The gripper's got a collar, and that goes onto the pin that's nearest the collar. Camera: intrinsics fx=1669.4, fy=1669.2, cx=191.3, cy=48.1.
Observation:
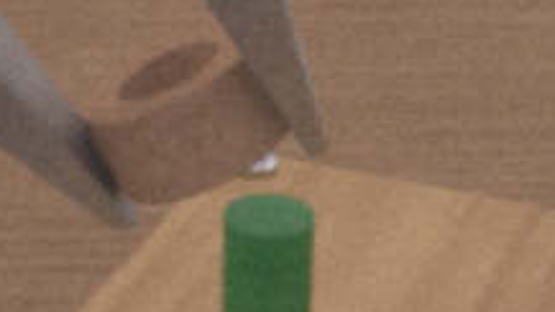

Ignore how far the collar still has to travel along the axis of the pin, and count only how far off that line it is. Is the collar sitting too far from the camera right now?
No
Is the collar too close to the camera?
Yes.
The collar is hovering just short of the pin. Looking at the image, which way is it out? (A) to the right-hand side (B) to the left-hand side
B
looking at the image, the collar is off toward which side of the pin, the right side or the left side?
the left side
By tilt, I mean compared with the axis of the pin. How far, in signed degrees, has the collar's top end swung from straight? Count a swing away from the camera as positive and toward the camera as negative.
+2°
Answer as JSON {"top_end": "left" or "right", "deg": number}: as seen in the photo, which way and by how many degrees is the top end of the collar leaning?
{"top_end": "left", "deg": 26}
